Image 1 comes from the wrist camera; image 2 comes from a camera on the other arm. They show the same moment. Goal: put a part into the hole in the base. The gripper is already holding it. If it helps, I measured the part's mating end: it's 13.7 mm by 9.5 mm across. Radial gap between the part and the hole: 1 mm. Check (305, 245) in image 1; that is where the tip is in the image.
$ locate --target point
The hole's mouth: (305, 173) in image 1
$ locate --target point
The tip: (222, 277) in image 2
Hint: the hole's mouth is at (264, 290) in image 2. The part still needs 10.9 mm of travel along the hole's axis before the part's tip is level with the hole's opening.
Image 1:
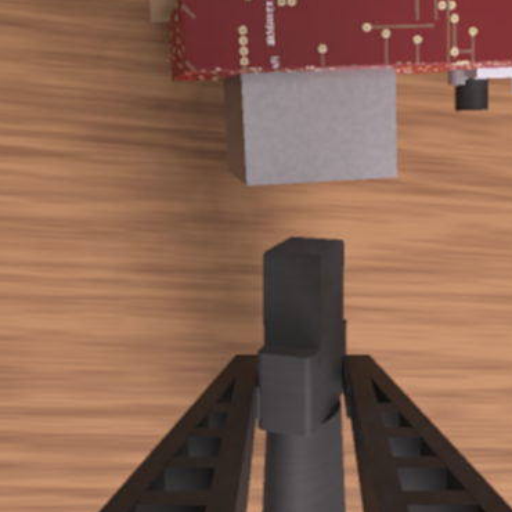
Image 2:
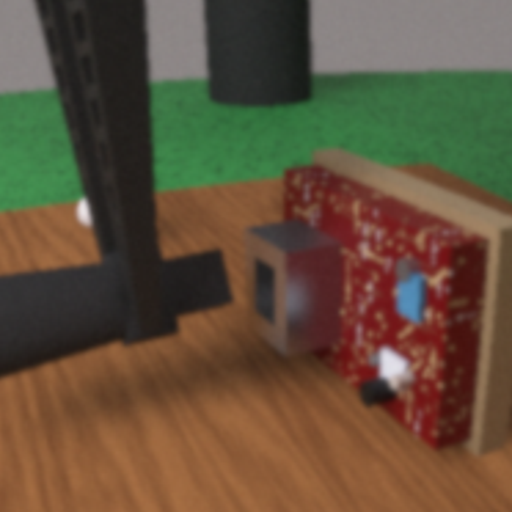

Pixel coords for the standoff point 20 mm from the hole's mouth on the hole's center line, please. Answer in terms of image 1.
(309, 292)
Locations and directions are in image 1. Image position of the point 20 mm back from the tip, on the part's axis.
(304, 363)
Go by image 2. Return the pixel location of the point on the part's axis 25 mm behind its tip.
(126, 298)
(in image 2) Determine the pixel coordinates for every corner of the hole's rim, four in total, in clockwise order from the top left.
(254, 255), (274, 268), (275, 326), (255, 311)
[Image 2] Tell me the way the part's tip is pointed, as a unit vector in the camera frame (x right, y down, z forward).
[0.94, -0.22, 0.24]
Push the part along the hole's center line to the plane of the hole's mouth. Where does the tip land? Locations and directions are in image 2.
(261, 270)
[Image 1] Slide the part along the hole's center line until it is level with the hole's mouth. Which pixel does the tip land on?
(302, 176)
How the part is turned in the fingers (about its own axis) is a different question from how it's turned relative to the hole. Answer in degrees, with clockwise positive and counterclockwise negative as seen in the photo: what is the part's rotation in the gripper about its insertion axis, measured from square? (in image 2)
-18°
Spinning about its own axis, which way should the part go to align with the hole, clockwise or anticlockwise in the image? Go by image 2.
It should go clockwise.
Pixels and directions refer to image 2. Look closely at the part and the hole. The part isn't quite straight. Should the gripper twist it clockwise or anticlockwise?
clockwise
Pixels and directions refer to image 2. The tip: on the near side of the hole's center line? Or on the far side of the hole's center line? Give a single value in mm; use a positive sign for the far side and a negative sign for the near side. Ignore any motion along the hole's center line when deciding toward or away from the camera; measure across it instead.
-0.6
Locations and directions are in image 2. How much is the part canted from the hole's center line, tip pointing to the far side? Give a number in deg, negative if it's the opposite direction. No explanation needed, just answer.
-2
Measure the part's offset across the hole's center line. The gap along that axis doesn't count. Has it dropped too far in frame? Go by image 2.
No
